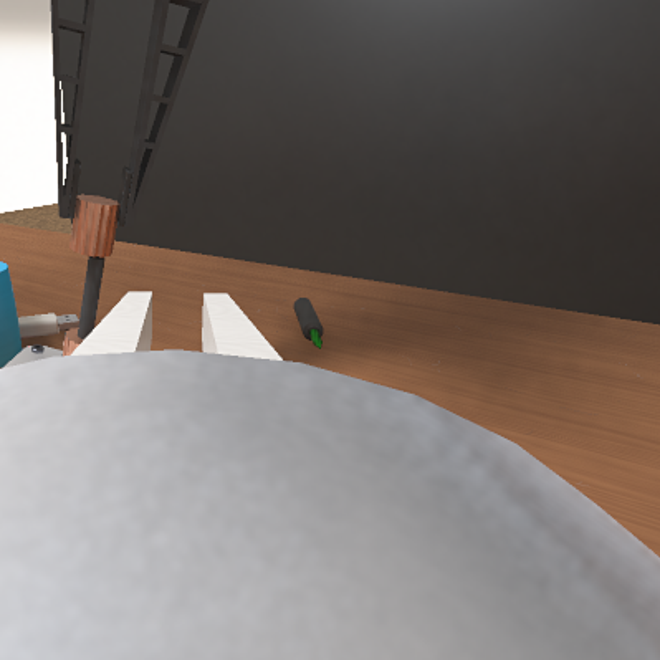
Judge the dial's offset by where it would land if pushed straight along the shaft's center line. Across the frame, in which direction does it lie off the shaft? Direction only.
left
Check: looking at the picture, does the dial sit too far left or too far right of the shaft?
Too far left
